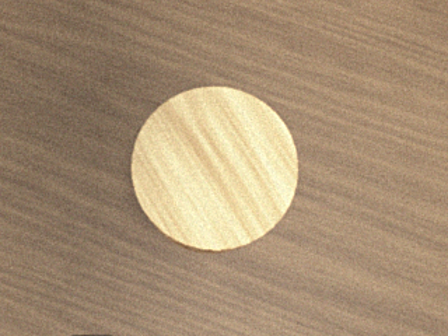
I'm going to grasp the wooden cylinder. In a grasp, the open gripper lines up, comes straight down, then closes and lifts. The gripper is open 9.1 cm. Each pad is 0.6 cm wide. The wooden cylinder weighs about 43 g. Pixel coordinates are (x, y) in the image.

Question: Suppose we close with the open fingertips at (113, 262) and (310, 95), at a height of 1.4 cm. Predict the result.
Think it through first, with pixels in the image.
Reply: Way in: clear.
The fingers overlap it by 2.0 cm from their tips.
Width at the pads: 5.1 cm
Once gripped, the pads press on it head-on.
Weight: about 43 g
Center of mass: (212, 175), 0.2 cm horizontally from the middle of where it's gripped
The pads can hold that.
Answer: It's held firmly, and lifts cleanly.
